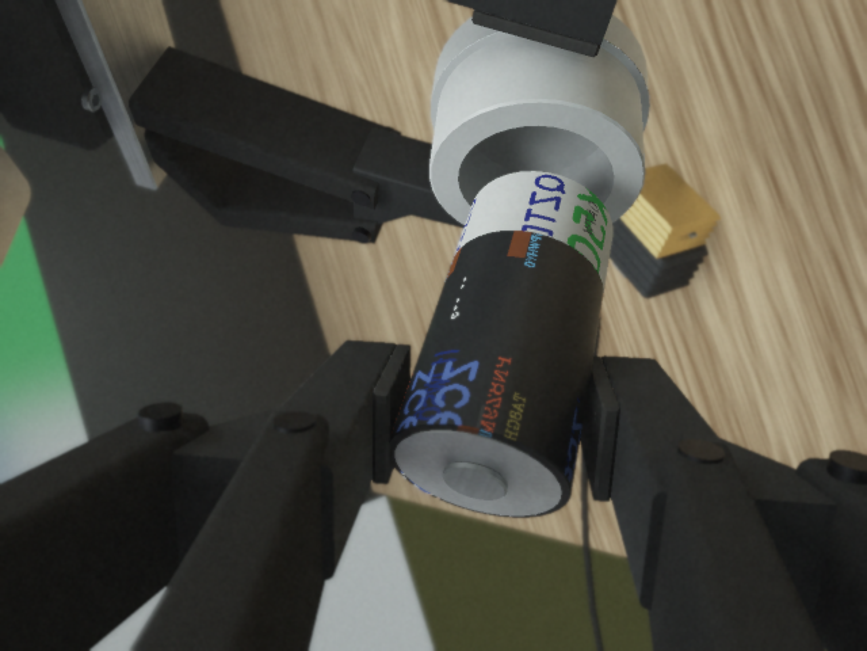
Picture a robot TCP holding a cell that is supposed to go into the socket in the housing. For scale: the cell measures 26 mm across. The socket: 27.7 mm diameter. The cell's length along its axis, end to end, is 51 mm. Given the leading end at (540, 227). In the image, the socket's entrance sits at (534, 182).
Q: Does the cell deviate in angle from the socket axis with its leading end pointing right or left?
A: right

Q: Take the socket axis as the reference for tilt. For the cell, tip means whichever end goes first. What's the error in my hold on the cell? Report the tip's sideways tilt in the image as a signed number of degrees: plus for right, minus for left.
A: 9°

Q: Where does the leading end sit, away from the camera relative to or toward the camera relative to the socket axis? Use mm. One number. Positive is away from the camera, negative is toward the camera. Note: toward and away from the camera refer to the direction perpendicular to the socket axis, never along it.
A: 5

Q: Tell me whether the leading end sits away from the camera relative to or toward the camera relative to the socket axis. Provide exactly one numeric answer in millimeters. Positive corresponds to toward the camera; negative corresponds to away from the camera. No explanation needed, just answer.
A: -5

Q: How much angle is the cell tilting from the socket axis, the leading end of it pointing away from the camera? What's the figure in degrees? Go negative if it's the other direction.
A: 9

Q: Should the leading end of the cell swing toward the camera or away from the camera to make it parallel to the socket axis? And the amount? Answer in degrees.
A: toward, 9 degrees
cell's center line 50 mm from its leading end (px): (476, 477)
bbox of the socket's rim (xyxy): [458, 126, 613, 229]
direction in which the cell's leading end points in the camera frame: [0.26, -0.76, 0.59]
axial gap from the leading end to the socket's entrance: 6 mm
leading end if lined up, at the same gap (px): (533, 208)
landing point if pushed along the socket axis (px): (540, 201)
